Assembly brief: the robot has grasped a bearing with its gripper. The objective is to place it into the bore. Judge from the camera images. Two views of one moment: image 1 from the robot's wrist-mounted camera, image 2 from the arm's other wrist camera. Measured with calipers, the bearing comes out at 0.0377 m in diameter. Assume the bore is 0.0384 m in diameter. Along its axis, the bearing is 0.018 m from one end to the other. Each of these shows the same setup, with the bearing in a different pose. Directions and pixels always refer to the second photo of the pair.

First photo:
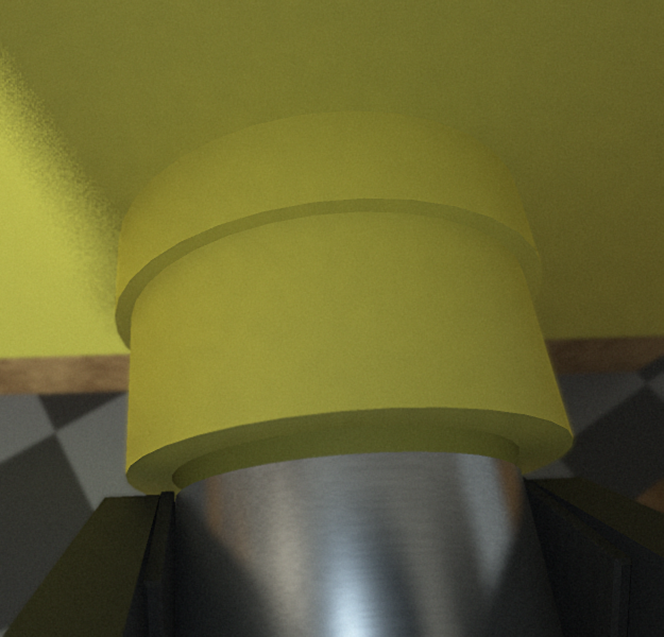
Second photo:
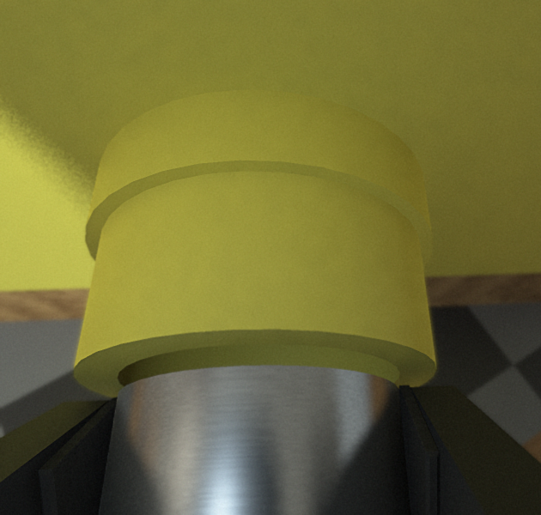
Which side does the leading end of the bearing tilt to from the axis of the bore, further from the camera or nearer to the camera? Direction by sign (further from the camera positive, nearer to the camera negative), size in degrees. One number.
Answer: 0
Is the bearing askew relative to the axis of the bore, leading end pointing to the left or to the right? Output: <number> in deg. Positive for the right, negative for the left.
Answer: 0
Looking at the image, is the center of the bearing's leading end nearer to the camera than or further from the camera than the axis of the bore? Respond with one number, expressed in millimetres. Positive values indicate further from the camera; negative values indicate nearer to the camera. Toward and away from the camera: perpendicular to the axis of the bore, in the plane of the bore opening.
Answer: 0.0
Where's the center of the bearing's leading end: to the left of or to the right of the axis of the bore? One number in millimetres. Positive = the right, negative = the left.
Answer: 0.0

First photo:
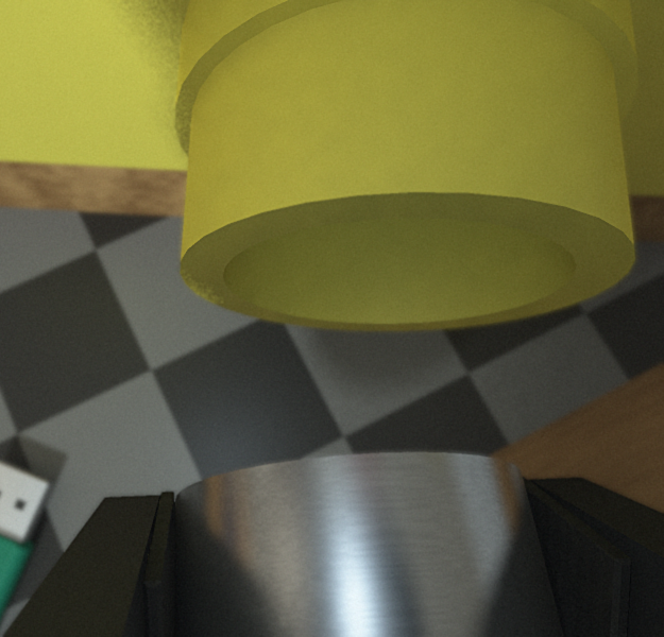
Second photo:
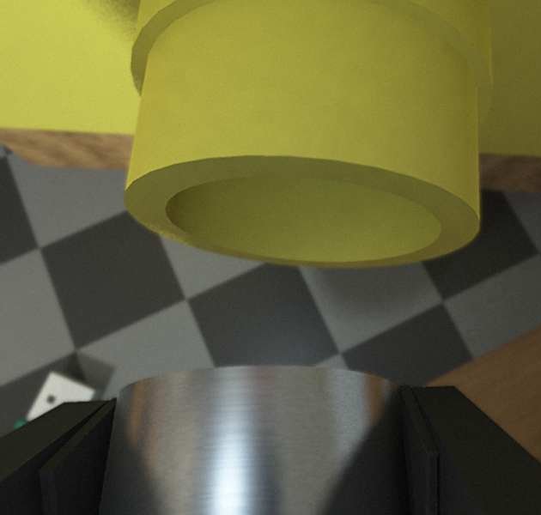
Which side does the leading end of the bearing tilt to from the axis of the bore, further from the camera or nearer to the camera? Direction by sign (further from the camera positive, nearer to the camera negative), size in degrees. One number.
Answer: 13
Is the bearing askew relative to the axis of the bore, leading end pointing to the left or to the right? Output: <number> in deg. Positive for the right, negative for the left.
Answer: -4
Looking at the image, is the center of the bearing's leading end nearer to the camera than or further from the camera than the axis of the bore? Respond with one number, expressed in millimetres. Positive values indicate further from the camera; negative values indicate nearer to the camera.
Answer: 4.4
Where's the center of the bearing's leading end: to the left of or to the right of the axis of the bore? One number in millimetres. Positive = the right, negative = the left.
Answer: -3.9

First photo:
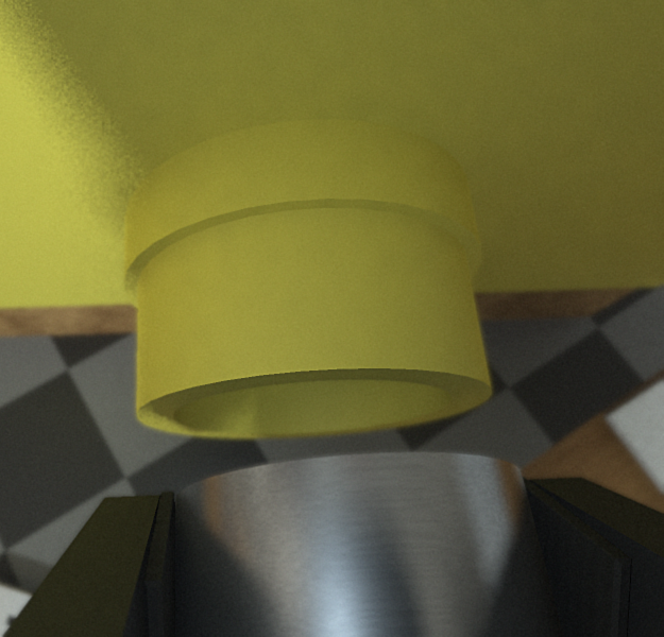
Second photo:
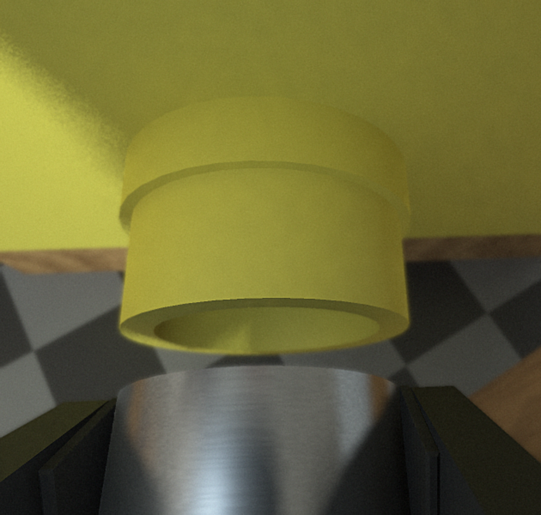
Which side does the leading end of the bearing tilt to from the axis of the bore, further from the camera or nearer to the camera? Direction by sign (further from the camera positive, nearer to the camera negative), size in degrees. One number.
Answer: 7
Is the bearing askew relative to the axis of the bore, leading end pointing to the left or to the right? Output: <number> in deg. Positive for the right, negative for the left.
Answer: 1
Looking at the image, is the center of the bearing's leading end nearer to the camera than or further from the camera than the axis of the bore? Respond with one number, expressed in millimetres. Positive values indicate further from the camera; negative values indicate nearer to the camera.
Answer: -13.9
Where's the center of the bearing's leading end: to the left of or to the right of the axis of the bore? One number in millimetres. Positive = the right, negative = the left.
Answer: -0.9

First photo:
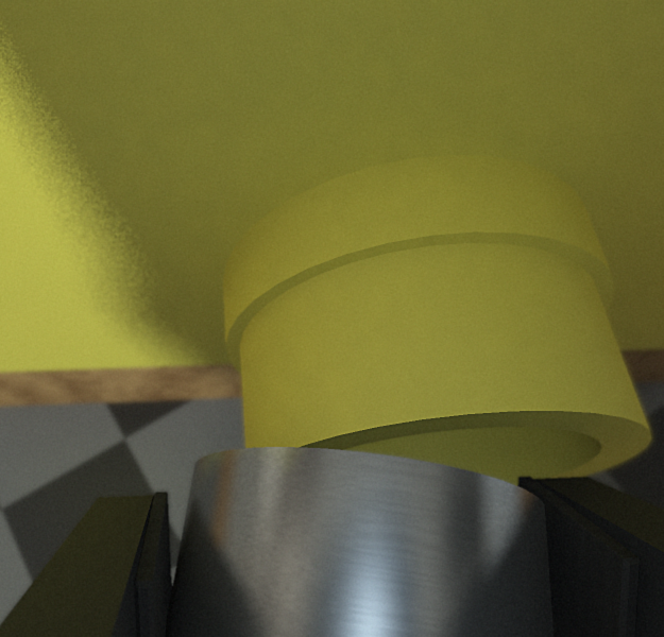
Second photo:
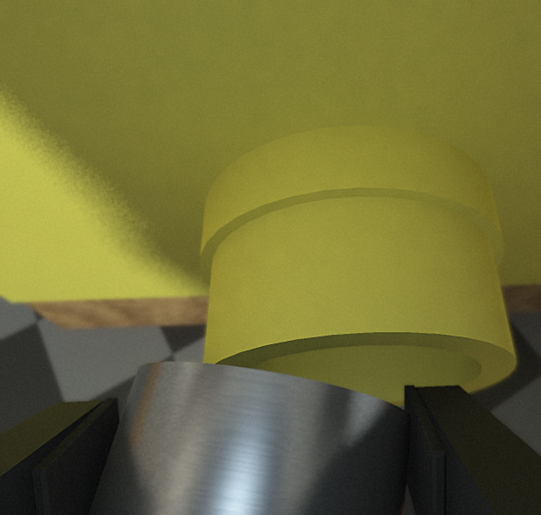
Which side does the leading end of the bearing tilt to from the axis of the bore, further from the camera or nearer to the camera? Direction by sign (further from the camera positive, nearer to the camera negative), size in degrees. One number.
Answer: -2
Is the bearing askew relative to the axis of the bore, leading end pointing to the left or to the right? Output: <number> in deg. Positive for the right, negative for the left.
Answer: 11
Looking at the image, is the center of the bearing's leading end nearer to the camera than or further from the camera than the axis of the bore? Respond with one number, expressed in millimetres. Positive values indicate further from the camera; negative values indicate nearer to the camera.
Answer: -8.2
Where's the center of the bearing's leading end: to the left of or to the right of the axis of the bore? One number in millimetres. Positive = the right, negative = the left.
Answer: -12.3

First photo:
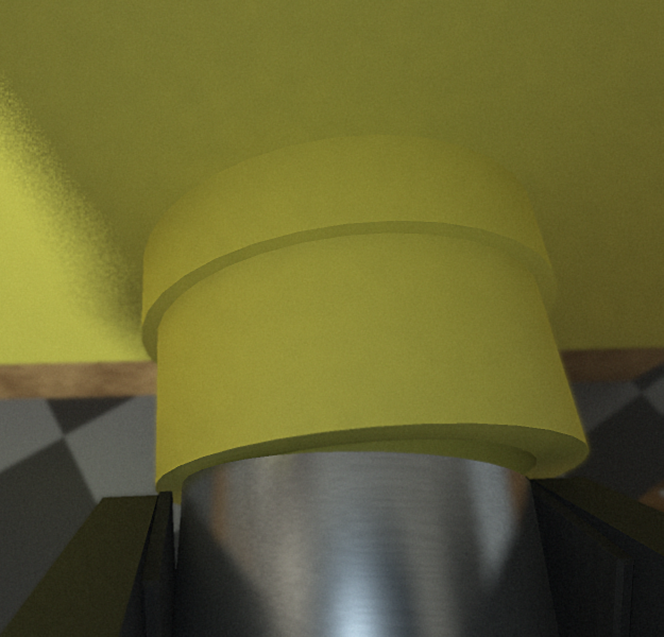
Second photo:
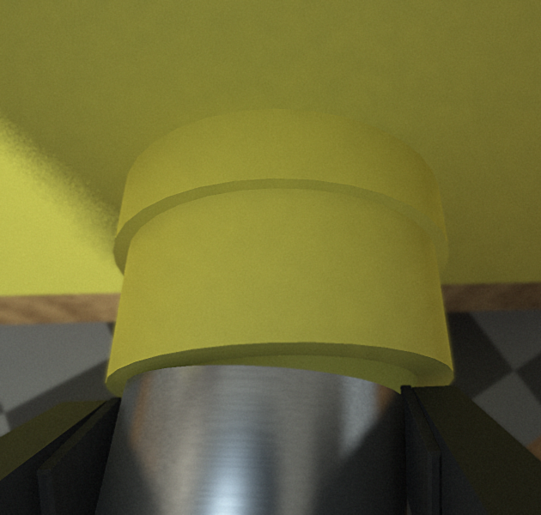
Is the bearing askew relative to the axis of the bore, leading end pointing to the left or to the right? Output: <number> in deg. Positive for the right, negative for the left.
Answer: 4
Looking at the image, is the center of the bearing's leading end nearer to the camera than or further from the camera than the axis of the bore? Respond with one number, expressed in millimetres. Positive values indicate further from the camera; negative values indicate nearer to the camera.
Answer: -2.5
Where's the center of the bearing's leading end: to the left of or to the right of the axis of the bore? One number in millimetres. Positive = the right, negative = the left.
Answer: -2.5
